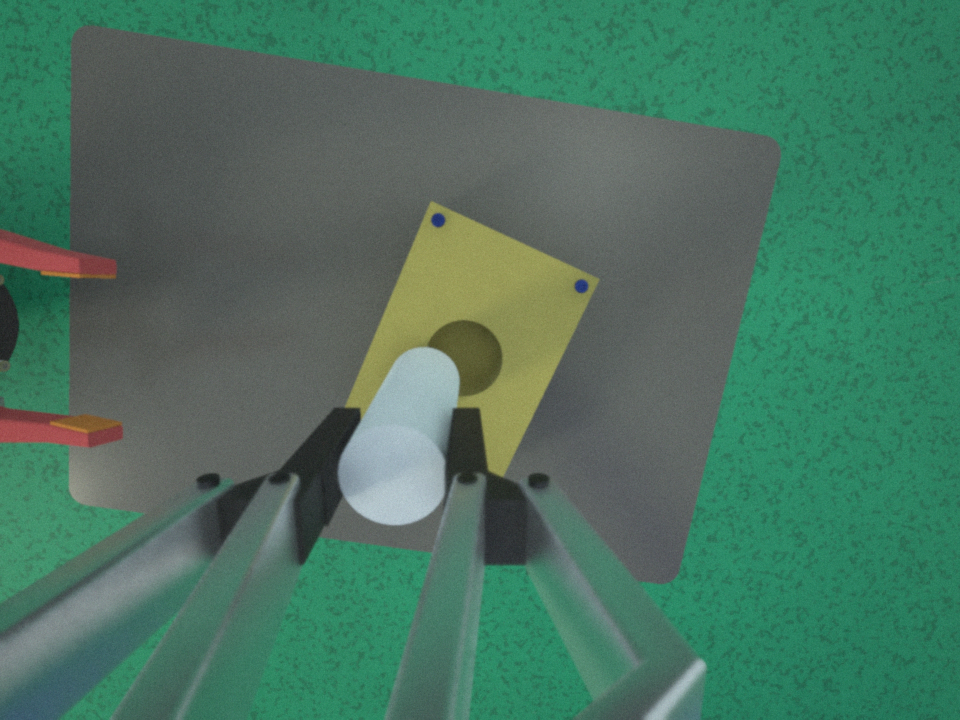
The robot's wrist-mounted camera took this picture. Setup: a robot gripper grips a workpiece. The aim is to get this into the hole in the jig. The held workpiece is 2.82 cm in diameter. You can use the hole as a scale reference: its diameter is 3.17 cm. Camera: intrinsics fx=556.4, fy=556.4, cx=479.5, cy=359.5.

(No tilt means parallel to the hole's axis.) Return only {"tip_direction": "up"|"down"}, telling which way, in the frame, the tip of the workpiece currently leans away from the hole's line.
{"tip_direction": "up"}
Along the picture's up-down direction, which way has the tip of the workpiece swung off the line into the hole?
Upward
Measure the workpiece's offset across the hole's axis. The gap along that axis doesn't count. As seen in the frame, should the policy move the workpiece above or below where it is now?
Above
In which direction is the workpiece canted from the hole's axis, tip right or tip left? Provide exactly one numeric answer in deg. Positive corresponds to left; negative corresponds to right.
0
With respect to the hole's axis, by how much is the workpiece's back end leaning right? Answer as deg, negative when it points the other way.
0
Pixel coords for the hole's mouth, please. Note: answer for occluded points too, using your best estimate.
[463, 358]
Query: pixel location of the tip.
[424, 381]
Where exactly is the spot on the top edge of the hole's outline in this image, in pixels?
[463, 320]
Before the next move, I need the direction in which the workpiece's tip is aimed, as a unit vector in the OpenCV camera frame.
[0.00, -0.25, 0.97]
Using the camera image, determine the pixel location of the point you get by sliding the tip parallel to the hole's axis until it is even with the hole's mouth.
[425, 378]
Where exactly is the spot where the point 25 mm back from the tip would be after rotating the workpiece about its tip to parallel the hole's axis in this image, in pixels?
[417, 397]
